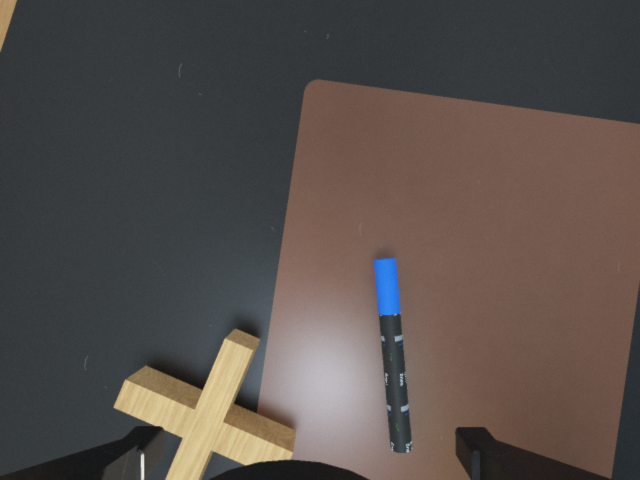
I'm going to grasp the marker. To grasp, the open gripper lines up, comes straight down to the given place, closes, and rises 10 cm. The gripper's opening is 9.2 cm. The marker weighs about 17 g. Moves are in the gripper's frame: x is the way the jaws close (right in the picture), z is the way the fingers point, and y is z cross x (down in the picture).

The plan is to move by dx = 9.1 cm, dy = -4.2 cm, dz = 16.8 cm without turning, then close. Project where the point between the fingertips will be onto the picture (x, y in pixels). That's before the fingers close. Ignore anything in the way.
(443, 270)

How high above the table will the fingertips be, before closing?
1.0 cm

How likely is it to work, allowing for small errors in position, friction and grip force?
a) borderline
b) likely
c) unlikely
c
